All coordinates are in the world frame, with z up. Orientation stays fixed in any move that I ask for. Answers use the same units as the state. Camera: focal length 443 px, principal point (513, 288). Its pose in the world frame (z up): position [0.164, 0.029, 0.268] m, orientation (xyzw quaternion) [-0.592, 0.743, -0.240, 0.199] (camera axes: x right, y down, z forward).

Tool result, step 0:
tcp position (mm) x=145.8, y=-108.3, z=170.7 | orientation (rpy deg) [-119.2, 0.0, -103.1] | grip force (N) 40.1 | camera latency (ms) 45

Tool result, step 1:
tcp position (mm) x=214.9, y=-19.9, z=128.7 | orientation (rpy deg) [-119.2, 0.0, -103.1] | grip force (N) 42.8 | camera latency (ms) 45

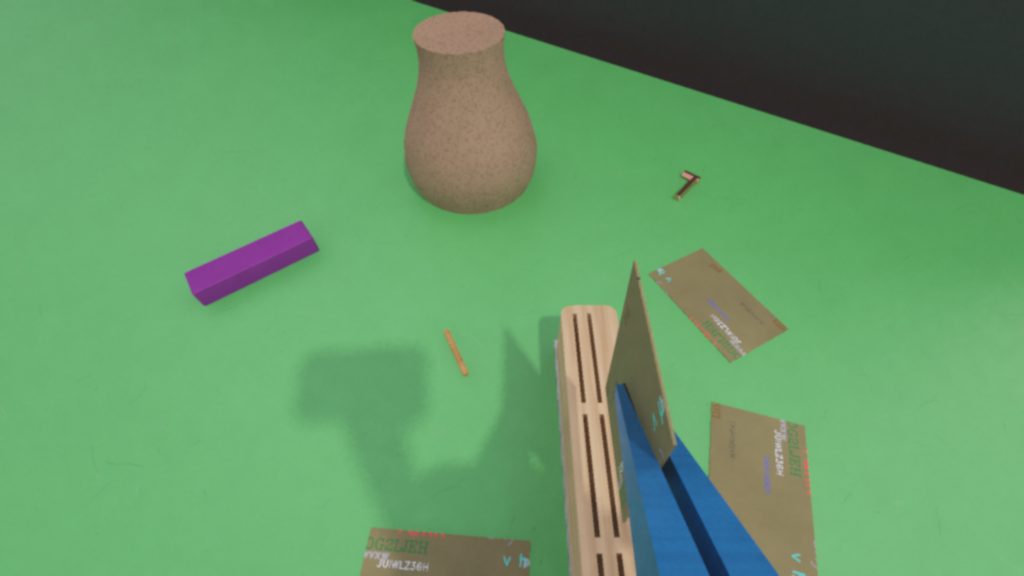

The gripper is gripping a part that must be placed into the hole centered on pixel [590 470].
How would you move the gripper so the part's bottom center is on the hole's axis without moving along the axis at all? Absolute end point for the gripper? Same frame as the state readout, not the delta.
x=216.7, y=-15.4, z=128.7

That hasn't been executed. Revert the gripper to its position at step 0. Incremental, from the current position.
x=-69.1, y=-88.4, z=42.0

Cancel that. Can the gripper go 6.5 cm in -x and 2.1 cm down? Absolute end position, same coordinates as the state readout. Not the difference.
x=149.9, y=-19.9, z=107.7
